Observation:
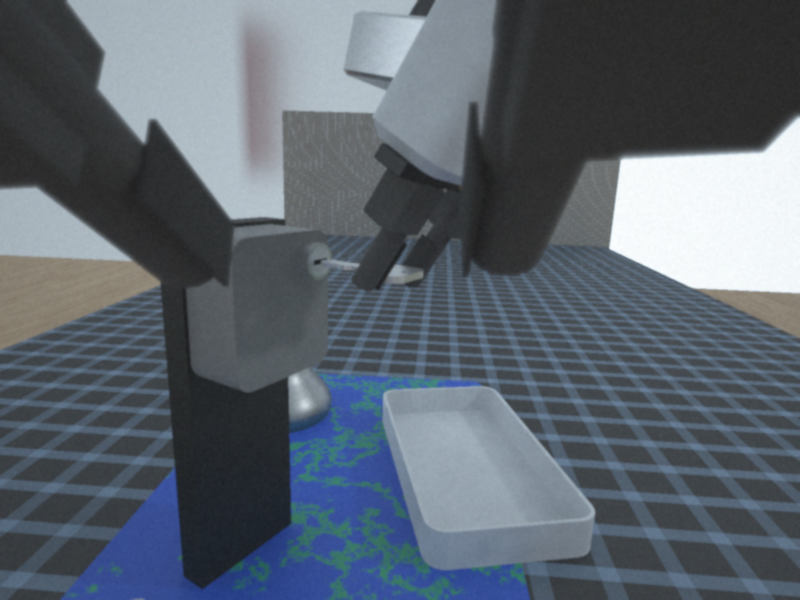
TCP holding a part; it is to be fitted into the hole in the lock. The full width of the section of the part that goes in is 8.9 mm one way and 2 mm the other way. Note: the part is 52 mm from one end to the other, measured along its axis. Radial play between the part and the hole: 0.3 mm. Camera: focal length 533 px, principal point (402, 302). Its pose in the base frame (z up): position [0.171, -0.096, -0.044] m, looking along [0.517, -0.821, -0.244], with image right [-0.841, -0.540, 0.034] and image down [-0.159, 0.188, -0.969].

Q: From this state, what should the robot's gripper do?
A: It's lined up and straight, so slide it straight in.

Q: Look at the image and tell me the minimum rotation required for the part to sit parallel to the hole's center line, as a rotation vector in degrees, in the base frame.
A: [0, 0, 0]

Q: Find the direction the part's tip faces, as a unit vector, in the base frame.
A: [1.00, 0.00, 0.00]

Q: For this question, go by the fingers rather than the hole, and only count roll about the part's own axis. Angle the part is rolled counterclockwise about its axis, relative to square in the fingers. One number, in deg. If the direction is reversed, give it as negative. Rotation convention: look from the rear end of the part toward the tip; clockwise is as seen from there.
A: 7

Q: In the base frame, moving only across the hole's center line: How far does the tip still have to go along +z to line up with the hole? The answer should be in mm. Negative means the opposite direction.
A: 0
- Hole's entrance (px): (320, 261)
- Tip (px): (322, 262)
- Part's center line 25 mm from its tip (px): (363, 269)
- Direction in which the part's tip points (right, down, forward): [-0.84, -0.16, 0.52]
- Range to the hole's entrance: 26.4 cm
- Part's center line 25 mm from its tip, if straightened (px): (363, 268)
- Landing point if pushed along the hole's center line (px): (320, 262)
